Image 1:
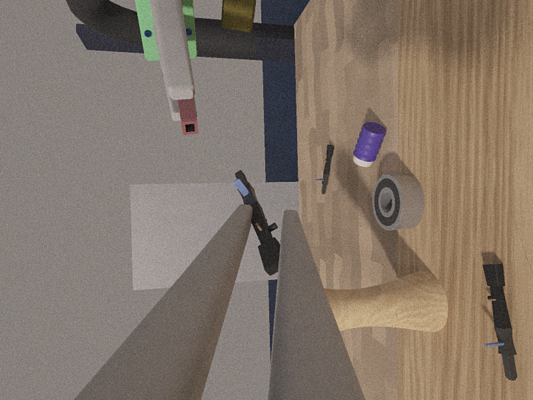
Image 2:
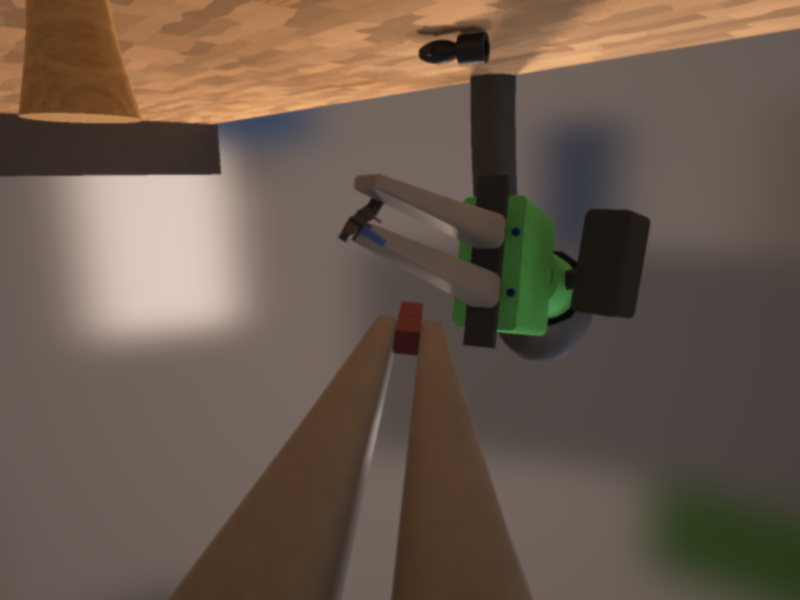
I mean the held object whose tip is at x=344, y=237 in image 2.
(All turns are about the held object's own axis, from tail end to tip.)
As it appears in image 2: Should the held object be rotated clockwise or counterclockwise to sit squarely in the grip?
counterclockwise
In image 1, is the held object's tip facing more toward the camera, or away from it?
away
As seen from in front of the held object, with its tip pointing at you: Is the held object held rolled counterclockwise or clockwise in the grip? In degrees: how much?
clockwise, 30°
